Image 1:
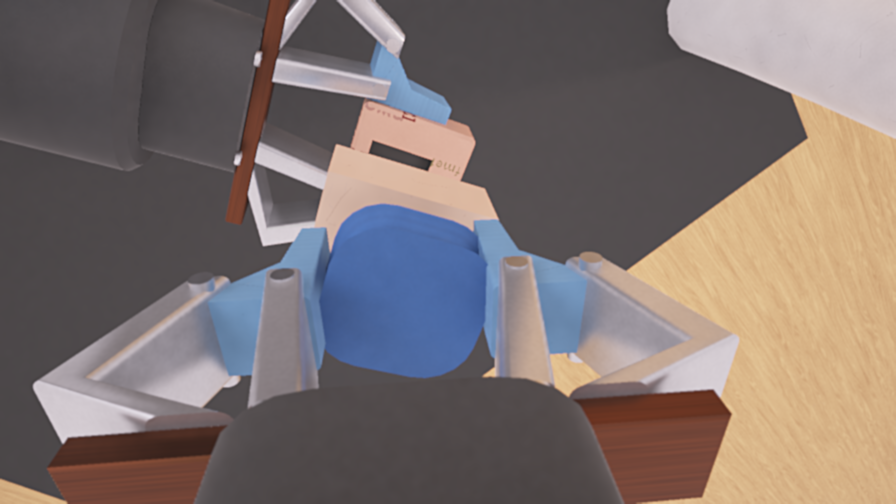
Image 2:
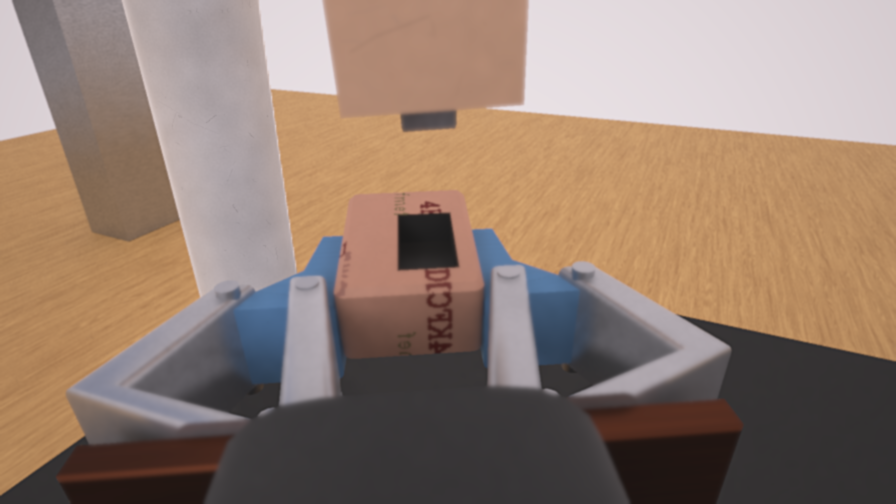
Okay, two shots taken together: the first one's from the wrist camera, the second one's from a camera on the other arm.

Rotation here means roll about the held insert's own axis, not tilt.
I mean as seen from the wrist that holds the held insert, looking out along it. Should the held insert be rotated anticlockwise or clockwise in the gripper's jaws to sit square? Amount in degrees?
20° anticlockwise
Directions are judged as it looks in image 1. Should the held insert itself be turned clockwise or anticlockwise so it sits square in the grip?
anticlockwise
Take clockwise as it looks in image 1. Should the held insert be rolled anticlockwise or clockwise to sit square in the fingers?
anticlockwise
